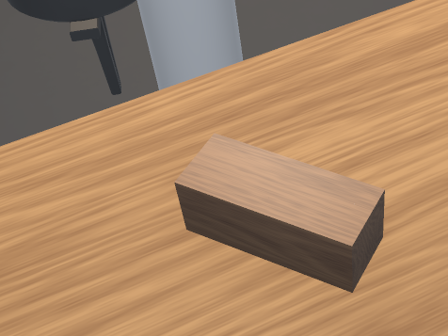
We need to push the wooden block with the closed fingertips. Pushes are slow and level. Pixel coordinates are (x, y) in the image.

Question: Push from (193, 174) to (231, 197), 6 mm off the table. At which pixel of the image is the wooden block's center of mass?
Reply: (281, 210)

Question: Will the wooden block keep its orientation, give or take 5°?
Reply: Yes.
